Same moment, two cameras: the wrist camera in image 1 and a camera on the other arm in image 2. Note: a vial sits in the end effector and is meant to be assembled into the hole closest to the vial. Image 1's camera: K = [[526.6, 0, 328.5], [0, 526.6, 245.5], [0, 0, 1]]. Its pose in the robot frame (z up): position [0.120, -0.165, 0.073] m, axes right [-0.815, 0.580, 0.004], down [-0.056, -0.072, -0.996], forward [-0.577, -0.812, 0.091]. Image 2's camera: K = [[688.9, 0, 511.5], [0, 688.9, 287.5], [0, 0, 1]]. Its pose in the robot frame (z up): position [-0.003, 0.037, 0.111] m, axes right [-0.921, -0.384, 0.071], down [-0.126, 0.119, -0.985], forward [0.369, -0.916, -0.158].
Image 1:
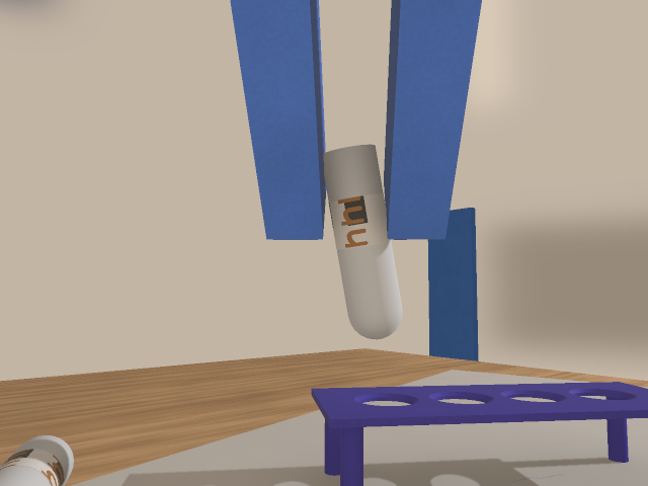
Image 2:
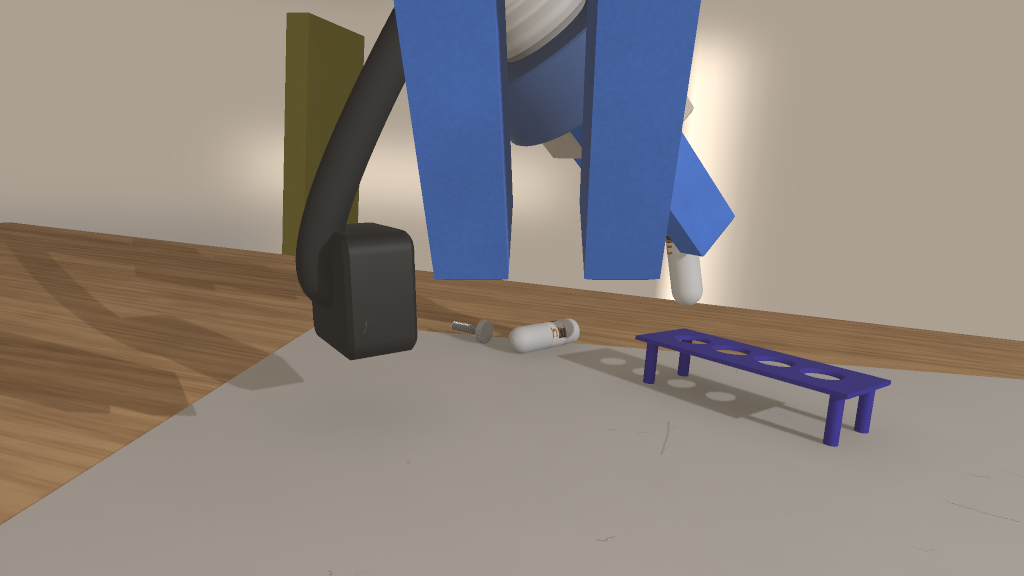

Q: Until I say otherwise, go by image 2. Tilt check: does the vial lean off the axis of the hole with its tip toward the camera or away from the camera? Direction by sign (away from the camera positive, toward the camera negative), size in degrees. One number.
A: -1.2

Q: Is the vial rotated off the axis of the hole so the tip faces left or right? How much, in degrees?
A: Right, 12.4°

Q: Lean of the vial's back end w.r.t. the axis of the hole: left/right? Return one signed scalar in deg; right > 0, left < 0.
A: -12.4
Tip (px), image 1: (379, 338)
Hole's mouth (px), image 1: (386, 399)
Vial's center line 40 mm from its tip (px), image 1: (351, 173)
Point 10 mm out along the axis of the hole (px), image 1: (386, 357)
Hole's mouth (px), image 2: (693, 339)
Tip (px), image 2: (688, 305)
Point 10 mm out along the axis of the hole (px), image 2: (695, 317)
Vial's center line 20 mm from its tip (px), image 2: (683, 259)
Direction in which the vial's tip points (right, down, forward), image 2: [0.13, 0.99, 0.08]
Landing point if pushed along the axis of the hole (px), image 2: (684, 339)
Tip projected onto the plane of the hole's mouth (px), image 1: (379, 401)
